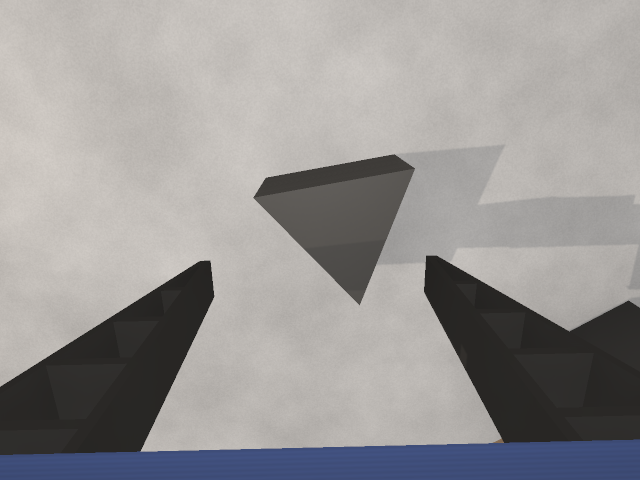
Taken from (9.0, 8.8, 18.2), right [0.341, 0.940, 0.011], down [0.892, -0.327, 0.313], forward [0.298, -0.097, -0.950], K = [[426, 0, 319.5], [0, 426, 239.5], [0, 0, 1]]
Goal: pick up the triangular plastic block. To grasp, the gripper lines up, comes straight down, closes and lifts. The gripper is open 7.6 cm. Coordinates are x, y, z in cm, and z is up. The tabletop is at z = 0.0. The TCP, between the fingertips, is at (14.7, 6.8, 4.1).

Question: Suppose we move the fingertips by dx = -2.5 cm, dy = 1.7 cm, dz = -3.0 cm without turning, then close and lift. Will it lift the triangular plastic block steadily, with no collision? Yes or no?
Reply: Yes

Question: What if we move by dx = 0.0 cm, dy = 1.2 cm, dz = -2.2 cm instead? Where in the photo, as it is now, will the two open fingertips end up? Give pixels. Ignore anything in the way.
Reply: (253, 247) and (440, 242)

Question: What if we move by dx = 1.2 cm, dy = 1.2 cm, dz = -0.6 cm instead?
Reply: (257, 290) and (459, 286)

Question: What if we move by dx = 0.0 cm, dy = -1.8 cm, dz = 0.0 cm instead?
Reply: (165, 295) and (375, 290)
